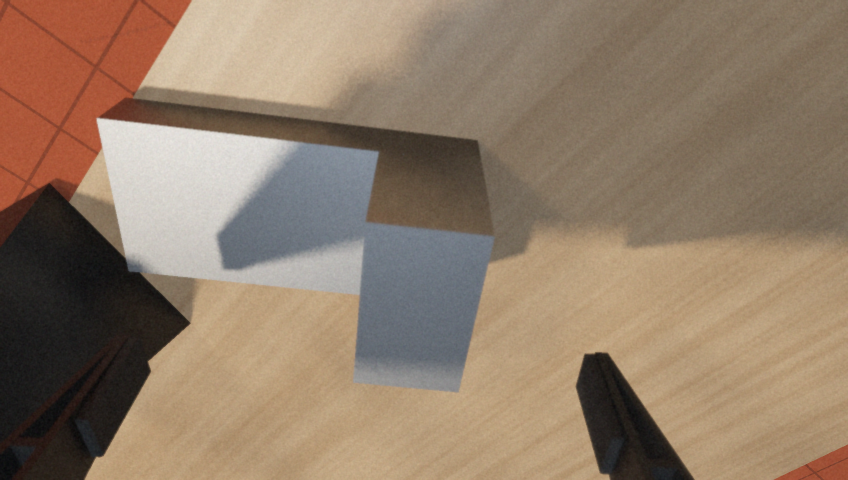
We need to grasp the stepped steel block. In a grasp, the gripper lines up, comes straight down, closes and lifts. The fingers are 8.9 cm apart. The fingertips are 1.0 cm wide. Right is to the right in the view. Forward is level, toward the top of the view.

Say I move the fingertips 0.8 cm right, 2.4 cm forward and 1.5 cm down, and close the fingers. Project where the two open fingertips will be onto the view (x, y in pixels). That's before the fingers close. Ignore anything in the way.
(188, 215) and (621, 232)

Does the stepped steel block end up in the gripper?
Yes.
